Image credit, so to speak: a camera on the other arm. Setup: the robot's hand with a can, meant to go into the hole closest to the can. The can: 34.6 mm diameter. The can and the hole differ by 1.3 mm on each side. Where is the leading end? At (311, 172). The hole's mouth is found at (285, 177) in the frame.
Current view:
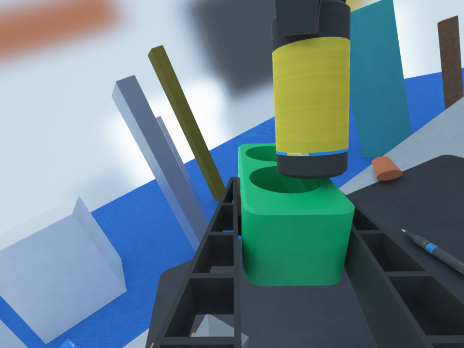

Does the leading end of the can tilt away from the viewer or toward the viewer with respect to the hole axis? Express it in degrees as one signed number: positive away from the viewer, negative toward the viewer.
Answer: -9

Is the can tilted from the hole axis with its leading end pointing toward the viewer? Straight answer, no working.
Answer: Yes

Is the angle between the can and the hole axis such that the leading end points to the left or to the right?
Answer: Right

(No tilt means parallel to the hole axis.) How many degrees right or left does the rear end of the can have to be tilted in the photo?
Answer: 6° right.

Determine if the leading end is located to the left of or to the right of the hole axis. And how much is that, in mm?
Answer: Right, 12.8 mm
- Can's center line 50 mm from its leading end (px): (309, 69)
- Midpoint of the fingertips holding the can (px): (310, 39)
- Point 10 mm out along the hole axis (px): (286, 159)
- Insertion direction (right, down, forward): [0.02, 0.93, 0.37]
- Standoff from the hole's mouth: 3.0 mm
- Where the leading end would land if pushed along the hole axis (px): (310, 177)
